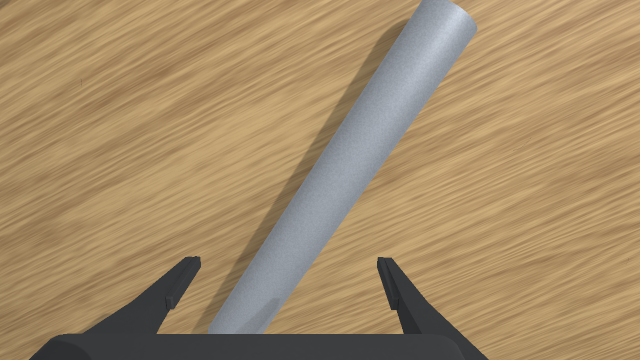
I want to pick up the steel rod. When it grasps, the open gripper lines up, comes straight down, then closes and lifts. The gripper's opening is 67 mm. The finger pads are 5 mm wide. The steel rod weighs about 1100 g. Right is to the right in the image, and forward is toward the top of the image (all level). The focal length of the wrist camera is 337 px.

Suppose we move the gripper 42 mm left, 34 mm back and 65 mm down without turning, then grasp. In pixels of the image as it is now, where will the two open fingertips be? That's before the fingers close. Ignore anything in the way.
[171, 257] and [284, 257]

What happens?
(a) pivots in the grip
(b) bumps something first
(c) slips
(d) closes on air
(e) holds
b
